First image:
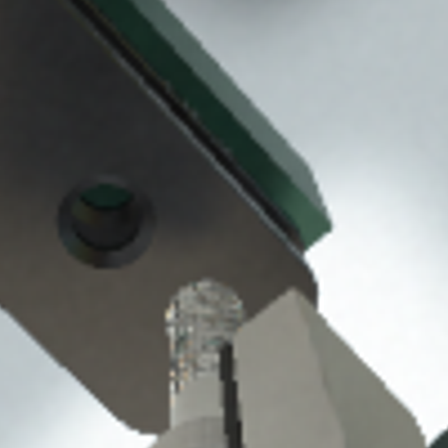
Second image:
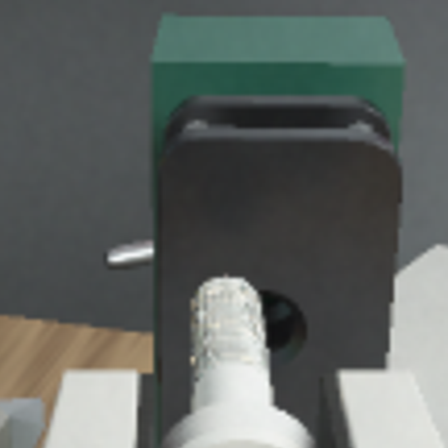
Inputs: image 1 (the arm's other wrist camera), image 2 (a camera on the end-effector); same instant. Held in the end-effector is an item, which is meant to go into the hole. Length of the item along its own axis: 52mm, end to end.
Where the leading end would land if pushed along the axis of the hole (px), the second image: (228,254)
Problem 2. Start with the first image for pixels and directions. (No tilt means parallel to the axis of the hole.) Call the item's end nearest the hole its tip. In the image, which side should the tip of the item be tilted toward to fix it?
Left
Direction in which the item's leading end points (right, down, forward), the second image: [0.00, -0.48, 0.87]
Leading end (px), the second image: (226,307)
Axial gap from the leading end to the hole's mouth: 19 mm
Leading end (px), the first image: (205,313)
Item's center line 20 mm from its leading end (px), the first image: (210,383)
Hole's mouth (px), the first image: (106,222)
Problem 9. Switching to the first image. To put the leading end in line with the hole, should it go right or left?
Left
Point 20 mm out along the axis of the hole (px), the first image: (106,274)
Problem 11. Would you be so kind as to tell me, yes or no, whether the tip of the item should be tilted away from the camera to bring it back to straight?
Yes
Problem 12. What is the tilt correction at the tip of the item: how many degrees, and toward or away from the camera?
2° away from the camera
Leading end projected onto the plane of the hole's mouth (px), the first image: (197,260)
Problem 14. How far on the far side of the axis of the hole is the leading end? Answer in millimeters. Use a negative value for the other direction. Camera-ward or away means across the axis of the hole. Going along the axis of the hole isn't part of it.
7
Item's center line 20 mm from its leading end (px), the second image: (230,371)
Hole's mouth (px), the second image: (262,331)
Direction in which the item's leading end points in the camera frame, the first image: [0.00, -0.48, 0.87]
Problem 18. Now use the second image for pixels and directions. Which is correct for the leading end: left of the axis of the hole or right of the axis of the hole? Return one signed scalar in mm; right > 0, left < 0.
-6
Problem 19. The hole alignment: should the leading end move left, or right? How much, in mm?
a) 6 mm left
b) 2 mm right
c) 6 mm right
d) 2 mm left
c
